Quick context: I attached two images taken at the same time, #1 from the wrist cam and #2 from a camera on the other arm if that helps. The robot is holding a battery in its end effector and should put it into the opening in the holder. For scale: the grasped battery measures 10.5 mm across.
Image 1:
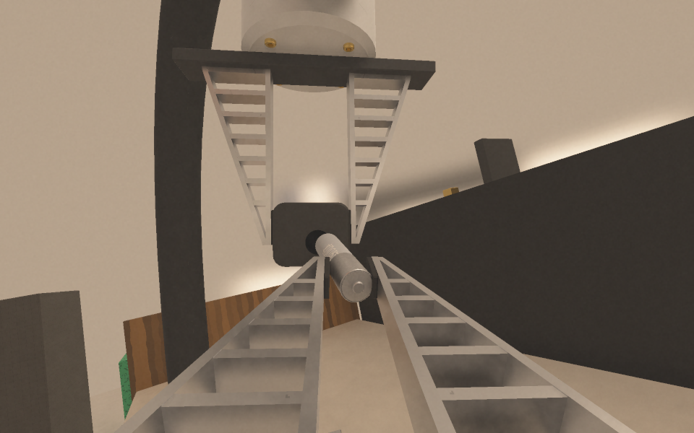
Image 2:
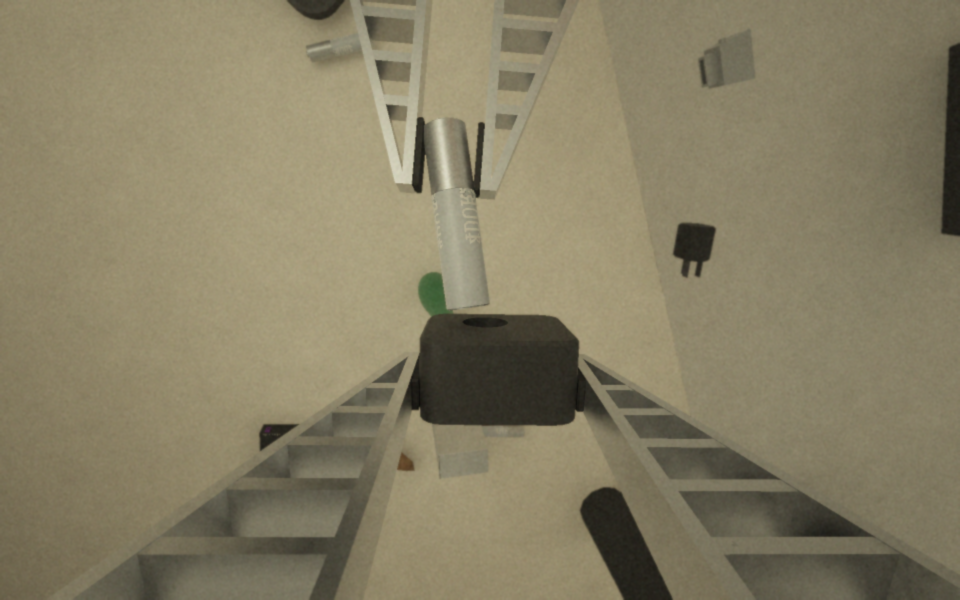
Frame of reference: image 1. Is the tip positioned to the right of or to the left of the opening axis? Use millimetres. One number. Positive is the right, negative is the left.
4.0

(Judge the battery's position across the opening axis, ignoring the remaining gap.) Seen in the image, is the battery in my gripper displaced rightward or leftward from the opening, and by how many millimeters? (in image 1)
Rightward, 4.0 mm

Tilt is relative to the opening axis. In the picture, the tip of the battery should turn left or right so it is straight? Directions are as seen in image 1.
right

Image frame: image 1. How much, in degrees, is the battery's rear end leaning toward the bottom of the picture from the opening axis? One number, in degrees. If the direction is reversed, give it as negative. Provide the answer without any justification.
10

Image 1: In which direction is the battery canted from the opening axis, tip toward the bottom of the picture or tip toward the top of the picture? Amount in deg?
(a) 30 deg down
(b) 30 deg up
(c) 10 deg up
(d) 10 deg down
c
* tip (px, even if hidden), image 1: (327, 245)
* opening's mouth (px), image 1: (317, 242)
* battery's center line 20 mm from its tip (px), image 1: (338, 260)
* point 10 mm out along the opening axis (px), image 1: (318, 244)
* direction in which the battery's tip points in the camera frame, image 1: [-0.26, -0.19, 0.95]
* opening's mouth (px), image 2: (485, 322)
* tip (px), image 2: (468, 307)
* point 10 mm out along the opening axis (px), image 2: (486, 280)
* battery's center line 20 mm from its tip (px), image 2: (457, 225)
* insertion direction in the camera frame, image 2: [-0.02, 0.99, 0.17]
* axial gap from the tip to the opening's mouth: 3.2 mm
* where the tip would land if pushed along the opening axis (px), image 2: (468, 321)
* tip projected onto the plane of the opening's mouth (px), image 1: (326, 244)
